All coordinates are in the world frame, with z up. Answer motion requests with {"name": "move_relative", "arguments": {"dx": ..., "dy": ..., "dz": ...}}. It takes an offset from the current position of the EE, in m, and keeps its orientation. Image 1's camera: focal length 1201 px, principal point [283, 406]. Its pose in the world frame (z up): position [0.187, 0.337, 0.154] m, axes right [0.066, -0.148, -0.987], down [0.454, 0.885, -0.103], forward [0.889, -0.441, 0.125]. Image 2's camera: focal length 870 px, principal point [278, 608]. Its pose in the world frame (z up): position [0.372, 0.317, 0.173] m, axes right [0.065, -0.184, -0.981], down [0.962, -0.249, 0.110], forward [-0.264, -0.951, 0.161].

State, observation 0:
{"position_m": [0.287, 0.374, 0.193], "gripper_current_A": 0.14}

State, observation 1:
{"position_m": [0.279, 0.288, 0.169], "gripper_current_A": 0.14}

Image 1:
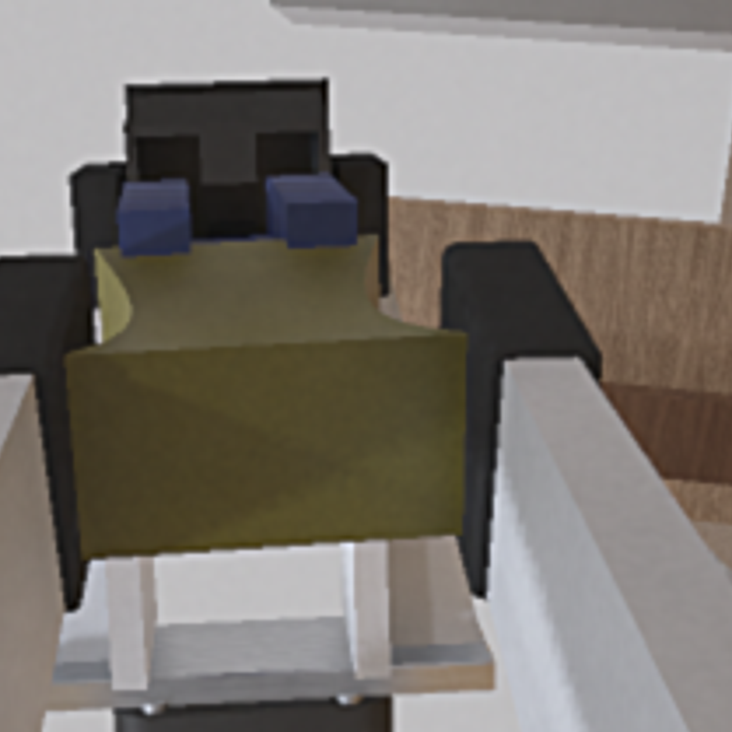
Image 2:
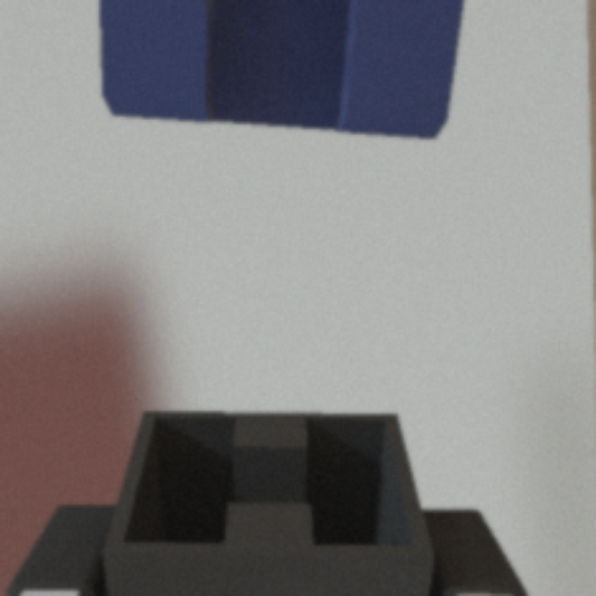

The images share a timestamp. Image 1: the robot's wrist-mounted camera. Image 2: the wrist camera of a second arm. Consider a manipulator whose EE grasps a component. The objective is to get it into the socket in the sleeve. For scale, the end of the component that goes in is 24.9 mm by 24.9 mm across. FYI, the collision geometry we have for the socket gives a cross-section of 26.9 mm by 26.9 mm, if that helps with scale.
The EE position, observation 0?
[0.287, 0.374, 0.193]
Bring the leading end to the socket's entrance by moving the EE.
{"name": "move_relative", "arguments": {"dx": 0.021, "dy": -0.023, "dz": 0.006}}
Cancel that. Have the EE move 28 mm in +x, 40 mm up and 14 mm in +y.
{"name": "move_relative", "arguments": {"dx": 0.028, "dy": 0.014, "dz": 0.040}}
